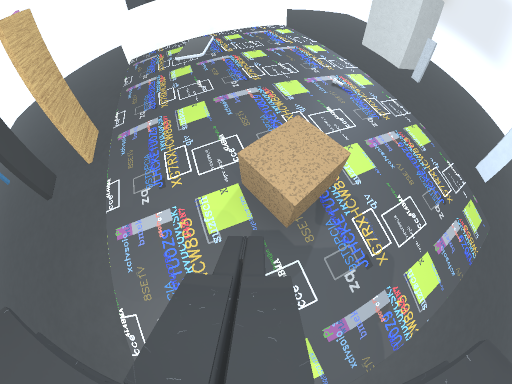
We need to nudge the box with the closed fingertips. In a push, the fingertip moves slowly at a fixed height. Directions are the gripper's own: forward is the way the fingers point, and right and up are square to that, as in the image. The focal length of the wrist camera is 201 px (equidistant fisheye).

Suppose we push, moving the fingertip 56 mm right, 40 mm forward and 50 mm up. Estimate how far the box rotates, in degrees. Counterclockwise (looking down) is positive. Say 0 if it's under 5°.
38

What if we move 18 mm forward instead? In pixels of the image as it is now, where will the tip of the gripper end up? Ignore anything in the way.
(247, 237)

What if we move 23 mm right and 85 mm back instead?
(297, 355)
